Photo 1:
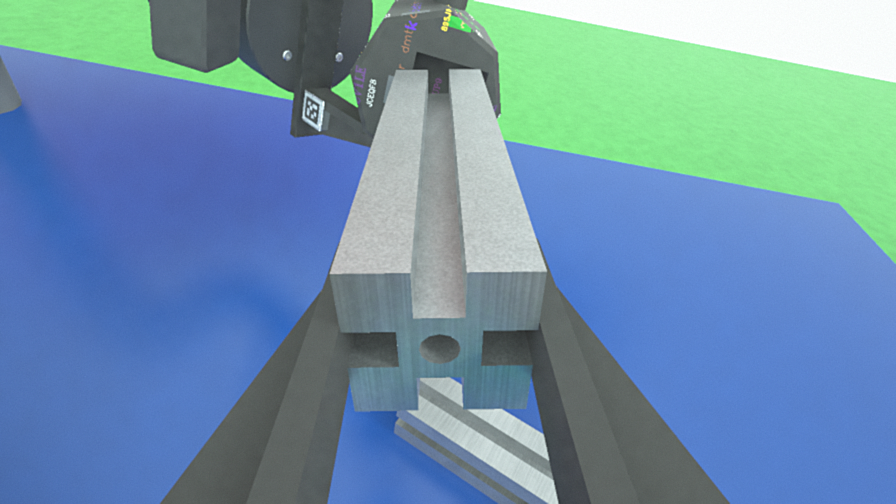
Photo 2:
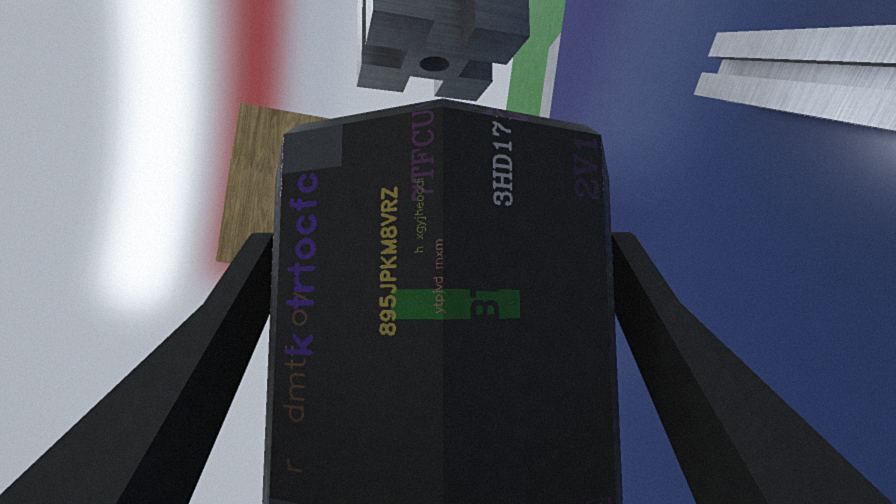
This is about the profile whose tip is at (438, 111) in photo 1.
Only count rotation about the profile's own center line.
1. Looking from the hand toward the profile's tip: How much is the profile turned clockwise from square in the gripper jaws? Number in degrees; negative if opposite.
0
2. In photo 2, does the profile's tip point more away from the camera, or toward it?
Toward
